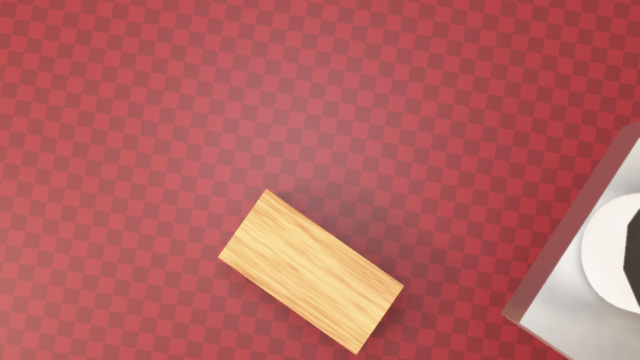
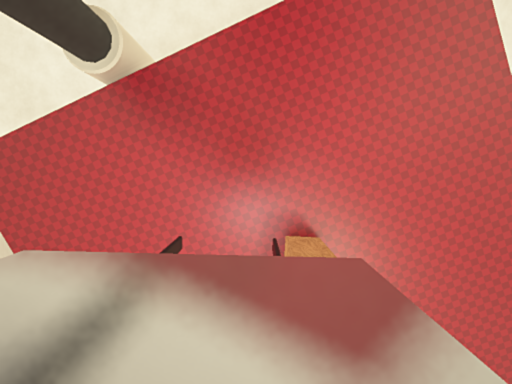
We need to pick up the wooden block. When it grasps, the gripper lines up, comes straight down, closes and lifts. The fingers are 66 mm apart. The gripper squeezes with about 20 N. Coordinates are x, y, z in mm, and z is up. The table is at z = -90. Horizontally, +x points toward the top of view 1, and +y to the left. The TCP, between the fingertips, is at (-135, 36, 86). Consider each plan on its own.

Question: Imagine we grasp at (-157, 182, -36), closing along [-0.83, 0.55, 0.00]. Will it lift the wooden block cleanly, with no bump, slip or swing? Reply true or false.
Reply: true

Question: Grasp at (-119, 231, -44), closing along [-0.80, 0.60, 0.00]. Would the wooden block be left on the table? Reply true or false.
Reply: false

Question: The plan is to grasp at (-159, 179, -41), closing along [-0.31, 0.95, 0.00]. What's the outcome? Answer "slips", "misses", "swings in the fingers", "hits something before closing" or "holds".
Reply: hits something before closing

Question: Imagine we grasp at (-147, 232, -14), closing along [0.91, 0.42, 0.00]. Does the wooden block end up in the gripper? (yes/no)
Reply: no

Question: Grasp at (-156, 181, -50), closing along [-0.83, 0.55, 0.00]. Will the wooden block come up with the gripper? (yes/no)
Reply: yes

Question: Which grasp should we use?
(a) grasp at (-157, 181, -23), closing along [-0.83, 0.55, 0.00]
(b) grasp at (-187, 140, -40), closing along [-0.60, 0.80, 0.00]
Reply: (a)

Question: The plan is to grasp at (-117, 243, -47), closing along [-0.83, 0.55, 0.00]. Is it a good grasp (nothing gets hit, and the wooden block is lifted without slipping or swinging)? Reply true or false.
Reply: false

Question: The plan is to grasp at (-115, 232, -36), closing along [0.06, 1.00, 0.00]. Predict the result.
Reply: A finger hits the wooden block on the way in.

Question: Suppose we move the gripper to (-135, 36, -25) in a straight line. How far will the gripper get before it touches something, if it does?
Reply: All the way

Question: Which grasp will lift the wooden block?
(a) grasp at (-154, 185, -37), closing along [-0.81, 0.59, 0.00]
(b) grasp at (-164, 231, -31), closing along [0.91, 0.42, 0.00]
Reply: (a)
